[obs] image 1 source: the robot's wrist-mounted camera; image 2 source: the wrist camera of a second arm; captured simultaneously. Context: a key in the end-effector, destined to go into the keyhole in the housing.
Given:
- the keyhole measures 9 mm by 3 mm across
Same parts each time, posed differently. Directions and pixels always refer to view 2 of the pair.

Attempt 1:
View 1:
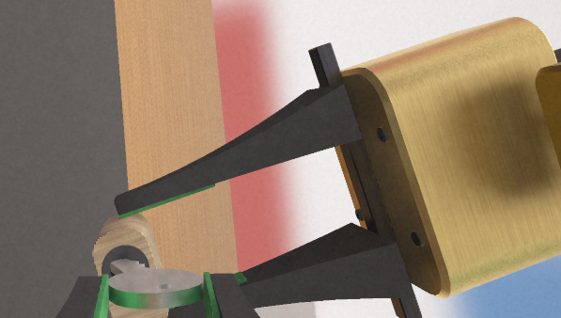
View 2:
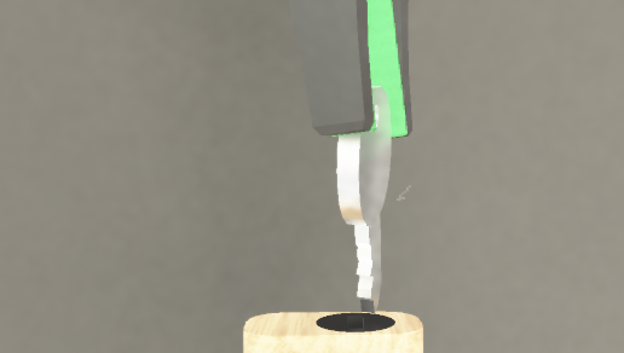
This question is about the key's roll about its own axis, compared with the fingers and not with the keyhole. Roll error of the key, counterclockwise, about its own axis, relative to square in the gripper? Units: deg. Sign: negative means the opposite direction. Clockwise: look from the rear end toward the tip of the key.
1

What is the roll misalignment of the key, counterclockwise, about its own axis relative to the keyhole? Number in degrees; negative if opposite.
-17

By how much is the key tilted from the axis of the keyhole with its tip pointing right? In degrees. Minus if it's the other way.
1
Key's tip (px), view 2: (369, 308)
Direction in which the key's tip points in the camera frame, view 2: [0.02, 0.95, 0.31]

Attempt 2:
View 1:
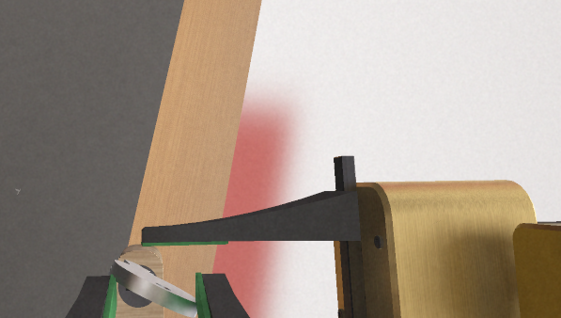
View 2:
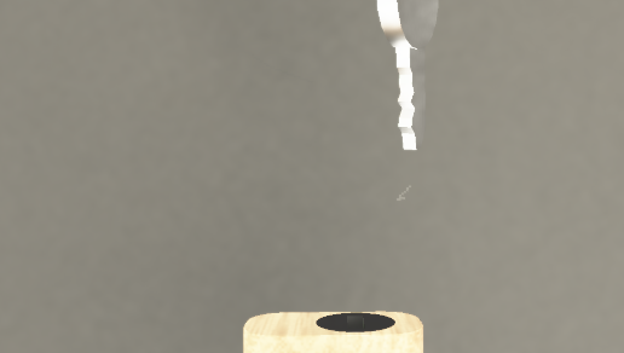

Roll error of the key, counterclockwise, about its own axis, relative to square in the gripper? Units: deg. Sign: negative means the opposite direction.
-27

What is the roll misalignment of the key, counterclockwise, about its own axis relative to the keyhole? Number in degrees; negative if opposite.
-26

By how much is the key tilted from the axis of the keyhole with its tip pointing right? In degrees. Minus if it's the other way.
1
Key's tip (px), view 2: (412, 148)
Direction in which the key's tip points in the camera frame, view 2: [0.03, 0.98, 0.18]

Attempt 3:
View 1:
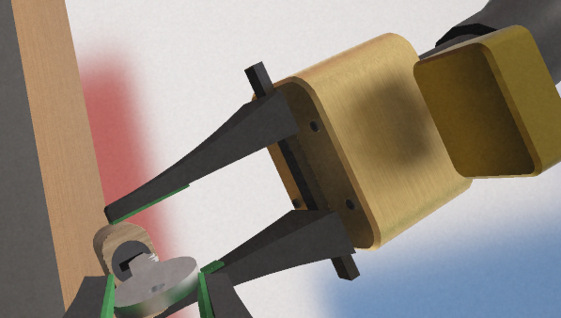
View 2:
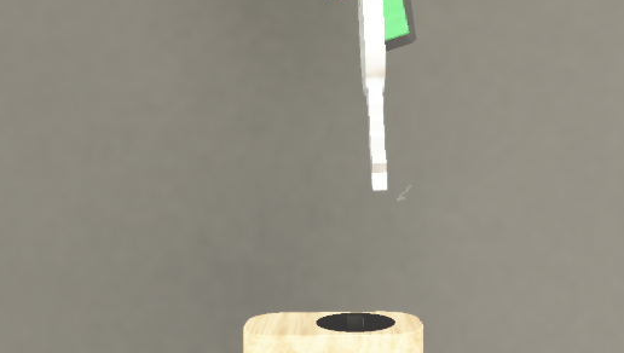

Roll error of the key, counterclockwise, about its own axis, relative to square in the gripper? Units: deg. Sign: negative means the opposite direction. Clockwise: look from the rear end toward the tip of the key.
23

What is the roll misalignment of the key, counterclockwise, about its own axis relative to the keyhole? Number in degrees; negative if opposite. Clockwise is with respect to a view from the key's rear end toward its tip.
-1

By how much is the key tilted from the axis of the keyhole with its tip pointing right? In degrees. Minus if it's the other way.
3
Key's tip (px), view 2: (379, 190)
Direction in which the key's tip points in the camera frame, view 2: [0.05, 0.99, -0.16]

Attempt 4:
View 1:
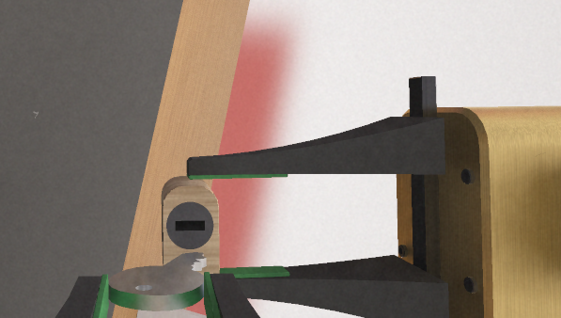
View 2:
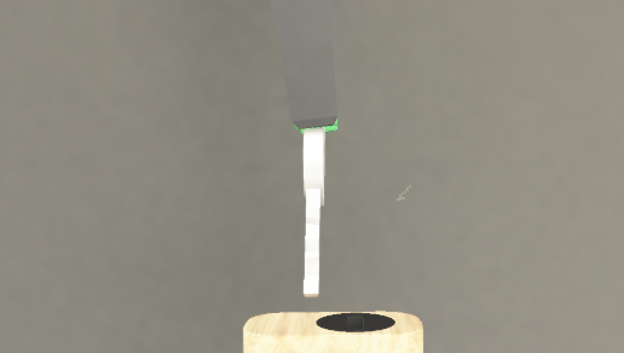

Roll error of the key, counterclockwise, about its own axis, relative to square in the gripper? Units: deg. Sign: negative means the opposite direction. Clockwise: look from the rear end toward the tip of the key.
0

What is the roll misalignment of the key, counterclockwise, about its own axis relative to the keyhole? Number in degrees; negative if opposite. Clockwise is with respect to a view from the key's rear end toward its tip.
0

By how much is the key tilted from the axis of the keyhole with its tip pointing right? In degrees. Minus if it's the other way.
-1
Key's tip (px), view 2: (311, 295)
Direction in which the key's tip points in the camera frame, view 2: [0.00, 0.89, -0.45]

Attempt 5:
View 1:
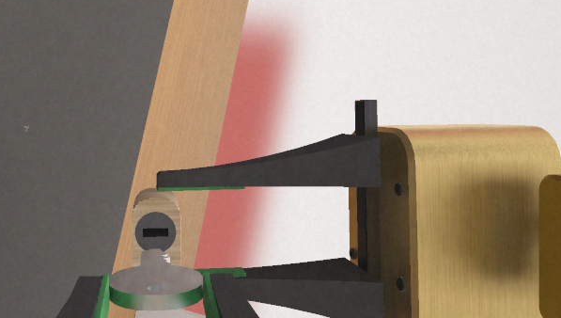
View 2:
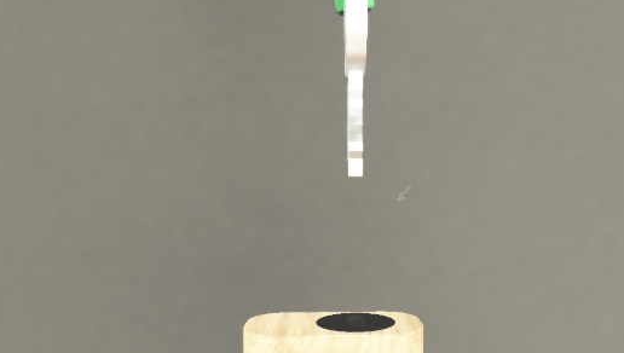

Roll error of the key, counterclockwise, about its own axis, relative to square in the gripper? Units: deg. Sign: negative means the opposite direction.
0

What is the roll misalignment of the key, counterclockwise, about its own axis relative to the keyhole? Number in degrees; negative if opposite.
0

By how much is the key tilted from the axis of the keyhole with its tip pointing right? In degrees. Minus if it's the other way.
0
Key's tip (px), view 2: (355, 175)
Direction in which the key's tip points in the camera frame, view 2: [0.00, 1.00, -0.03]

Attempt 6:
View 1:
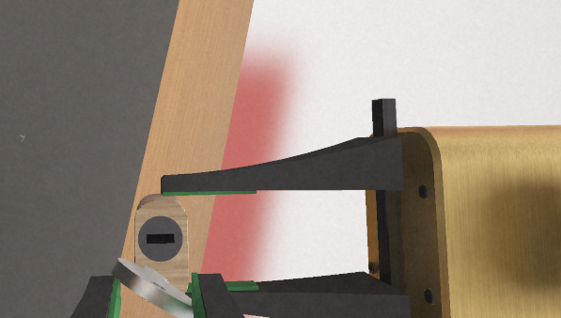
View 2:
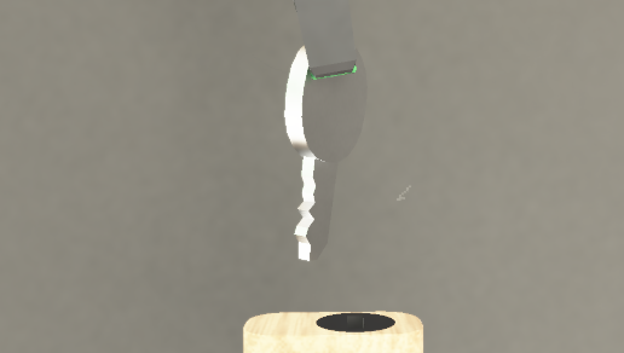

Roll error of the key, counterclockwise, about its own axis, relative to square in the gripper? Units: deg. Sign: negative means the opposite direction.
-31

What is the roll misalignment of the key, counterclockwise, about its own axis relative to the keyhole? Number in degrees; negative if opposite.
-31

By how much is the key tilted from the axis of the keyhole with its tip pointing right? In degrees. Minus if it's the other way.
-8
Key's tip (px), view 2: (307, 259)
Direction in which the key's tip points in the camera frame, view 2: [-0.13, 0.99, -0.03]
